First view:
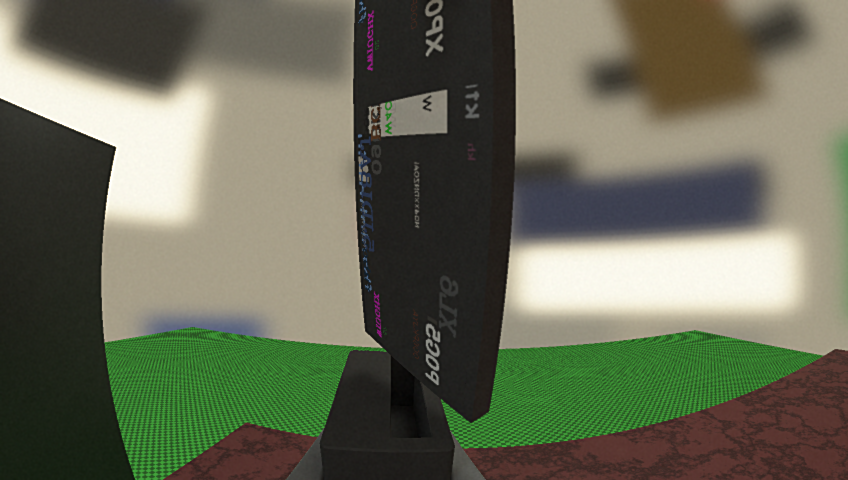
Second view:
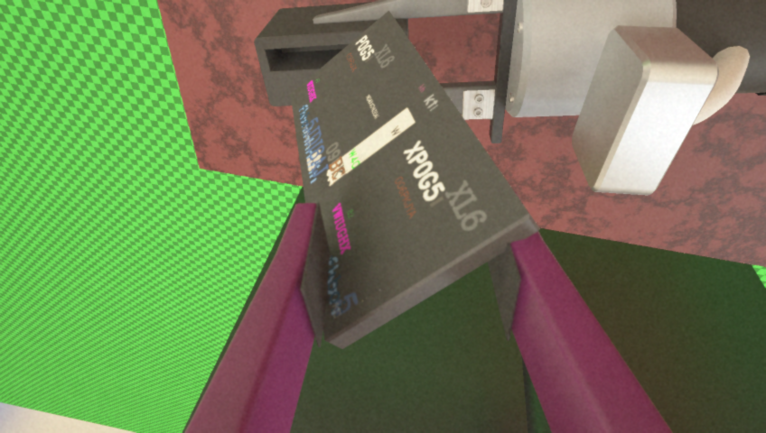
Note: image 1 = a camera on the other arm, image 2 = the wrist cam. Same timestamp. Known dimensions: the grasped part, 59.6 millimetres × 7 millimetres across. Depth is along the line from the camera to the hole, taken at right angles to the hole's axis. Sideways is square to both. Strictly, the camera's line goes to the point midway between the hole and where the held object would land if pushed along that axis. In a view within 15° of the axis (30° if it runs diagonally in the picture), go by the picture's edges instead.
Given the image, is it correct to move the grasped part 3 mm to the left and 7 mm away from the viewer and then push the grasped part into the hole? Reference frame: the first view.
No. Tilt the grasped part's tail end 3° to the right and 15° away from the viewer, pivoting on its tip. Turn it 32° clockwise, as seen from its tail end. Then make that move, and guide it straight in.

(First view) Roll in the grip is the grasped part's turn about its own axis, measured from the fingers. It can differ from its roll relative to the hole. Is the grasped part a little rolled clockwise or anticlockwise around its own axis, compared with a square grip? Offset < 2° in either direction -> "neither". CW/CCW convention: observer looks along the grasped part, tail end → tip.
anticlockwise
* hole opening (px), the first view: x=406, y=386
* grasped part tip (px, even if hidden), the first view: x=416, y=368
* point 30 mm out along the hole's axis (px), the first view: x=409, y=308
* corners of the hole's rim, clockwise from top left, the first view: x=390, y=354, x=415, y=355, x=431, y=436, x=391, y=436
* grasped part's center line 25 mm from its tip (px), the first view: x=415, y=302
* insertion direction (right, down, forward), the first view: [-0.05, 1.00, 0.04]
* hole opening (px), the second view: x=330, y=57
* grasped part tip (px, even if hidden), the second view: x=342, y=58
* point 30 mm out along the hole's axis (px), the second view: x=321, y=81
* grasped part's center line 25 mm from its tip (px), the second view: x=351, y=82
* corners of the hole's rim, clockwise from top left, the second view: x=264, y=49, x=394, y=41, x=395, y=64, x=270, y=71
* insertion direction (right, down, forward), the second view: [0.05, -0.64, 0.77]
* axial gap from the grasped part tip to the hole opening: 11 mm
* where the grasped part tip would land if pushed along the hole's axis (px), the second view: x=344, y=50
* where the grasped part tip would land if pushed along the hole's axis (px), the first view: x=415, y=396

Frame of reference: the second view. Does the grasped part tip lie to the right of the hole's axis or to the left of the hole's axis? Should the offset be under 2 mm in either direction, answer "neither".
right

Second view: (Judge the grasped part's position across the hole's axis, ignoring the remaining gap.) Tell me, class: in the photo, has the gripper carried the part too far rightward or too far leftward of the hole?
It has carried it too far rightward.

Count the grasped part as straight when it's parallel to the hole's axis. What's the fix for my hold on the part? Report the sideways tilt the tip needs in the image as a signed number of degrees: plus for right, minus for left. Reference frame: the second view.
15°
